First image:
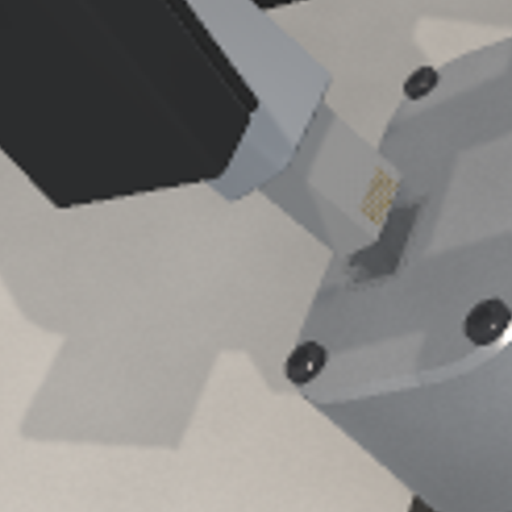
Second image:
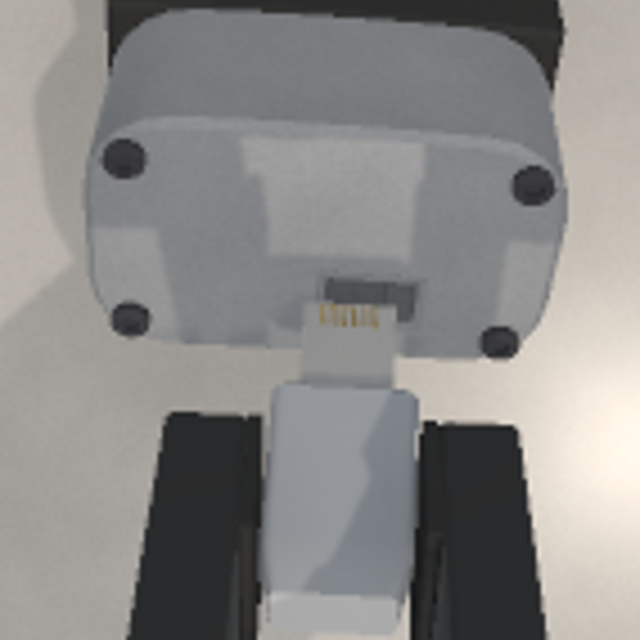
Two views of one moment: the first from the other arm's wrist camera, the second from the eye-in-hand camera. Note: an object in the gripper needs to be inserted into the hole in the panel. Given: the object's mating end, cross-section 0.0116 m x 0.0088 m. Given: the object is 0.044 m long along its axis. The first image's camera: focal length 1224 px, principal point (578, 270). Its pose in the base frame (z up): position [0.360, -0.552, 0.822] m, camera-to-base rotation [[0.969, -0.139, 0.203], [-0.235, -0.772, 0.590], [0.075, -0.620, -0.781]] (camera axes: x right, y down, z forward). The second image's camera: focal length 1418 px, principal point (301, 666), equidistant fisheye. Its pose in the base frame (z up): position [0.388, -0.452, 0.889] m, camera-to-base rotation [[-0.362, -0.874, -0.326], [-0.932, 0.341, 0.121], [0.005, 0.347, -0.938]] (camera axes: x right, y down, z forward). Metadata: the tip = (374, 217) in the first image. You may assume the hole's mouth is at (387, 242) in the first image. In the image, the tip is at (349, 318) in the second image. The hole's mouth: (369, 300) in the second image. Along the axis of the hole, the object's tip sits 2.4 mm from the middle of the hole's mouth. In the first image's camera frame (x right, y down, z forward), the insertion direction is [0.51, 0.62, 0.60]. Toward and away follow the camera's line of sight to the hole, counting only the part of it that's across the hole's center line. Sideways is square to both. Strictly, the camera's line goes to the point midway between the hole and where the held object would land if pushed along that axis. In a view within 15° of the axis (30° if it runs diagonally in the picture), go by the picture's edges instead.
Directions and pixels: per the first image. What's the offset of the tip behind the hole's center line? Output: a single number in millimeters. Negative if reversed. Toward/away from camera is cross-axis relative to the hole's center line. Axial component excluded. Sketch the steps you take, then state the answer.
The first image: tip at (374, 217), hole at (387, 242)
The second image: tip at (349, 318), hole at (369, 300)
Let g be the gap along the axis, d the offset away from the first image's camera, and s the offset to the right in the first image
s ≈ 0.9 mm
In the first image it looks 3.4 mm out along the axis: 0.87 g + 0.5 d = 3.4
In the second image it looks -2.6 mm across the axis (right is positive): -0.76 d - 0.66 s = -2.6
Solving: g = 2.4 mm, d = 2.6 mm
So: 2.6
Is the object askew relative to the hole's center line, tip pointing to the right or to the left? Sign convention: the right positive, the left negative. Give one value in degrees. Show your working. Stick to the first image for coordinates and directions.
Tip at (374, 217)
10 mm back along its center line: (314, 166)
If it were straight, that would be at (322, 163)
The difference has a component of 7.6 px to the left
At about 8.37 px/mm, that's 7.6 / 8.37 = 0.9 mm
Its tail end leans asin(0.9 / 10) = 5° that way, so its tip points to the right
So: 5
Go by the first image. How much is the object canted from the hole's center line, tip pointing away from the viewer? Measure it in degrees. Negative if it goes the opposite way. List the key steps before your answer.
If it were straight, the object would be seen about 61° from end-on
It's seen about 69° from end-on
Its tail end leans 69 - 61 = 8° away from the viewer, so its tip points toward the viewer
So: -8
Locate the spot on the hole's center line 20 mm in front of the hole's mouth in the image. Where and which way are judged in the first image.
(281, 131)
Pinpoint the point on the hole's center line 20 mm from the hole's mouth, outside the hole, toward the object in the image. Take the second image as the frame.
(369, 408)
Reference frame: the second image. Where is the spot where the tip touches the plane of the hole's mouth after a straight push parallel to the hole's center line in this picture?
(349, 306)
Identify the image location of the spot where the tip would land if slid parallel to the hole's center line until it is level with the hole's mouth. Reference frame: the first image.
(385, 229)
